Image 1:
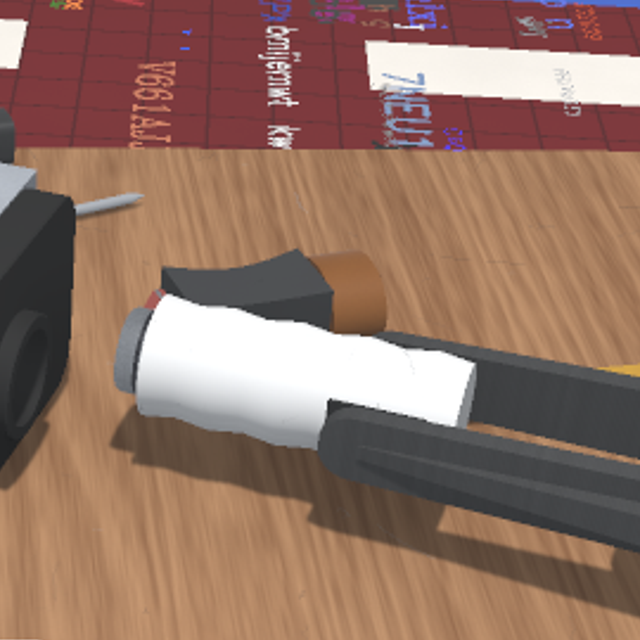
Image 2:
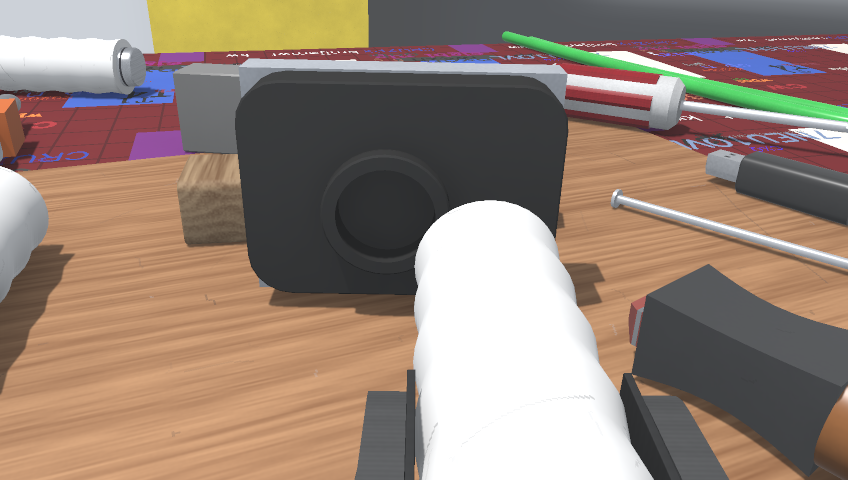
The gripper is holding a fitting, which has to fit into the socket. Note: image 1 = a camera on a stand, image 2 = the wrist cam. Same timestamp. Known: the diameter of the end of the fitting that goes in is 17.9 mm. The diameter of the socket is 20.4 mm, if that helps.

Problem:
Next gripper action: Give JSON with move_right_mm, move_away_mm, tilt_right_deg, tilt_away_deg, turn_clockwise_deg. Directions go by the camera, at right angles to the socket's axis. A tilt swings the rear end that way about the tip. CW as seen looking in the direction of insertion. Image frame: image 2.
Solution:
{"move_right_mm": -18.8, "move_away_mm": -1.3, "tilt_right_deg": 0, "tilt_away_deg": 0, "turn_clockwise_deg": 0}
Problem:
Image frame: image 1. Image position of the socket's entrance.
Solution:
[30, 378]
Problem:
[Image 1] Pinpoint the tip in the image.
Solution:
[127, 348]
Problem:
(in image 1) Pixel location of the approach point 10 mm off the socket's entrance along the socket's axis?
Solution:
[77, 388]
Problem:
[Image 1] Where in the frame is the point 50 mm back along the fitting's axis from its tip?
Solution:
[363, 400]
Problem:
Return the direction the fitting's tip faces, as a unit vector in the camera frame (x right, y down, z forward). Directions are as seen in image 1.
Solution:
[-0.93, -0.23, 0.27]
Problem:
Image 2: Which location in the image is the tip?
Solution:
[483, 251]
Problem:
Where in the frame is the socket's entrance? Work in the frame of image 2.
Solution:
[385, 217]
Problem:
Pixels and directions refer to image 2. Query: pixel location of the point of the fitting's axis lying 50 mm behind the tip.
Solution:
[519, 440]
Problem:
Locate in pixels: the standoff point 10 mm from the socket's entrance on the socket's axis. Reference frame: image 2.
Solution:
[382, 239]
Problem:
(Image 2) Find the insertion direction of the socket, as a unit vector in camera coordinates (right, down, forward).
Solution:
[0.00, -0.44, 0.90]
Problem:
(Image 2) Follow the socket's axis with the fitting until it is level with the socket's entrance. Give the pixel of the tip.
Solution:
[477, 220]
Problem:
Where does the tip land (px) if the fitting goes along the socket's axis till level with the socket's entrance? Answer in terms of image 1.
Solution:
[62, 334]
